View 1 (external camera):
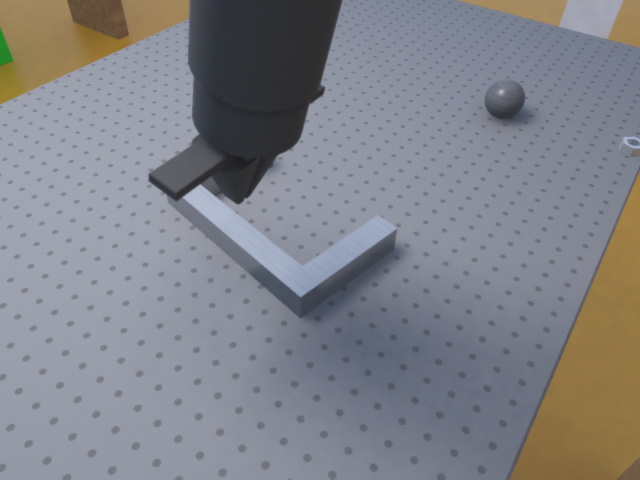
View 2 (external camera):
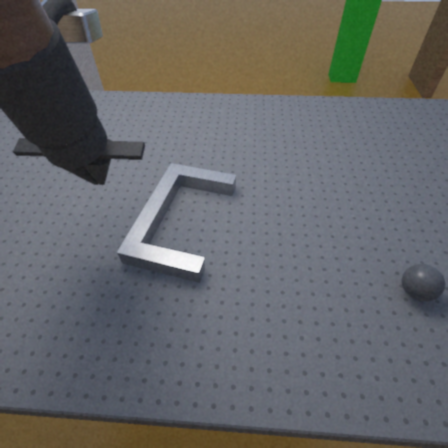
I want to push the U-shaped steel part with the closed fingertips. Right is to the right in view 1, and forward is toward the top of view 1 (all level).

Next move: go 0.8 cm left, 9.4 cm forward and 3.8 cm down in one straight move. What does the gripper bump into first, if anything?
Nothing
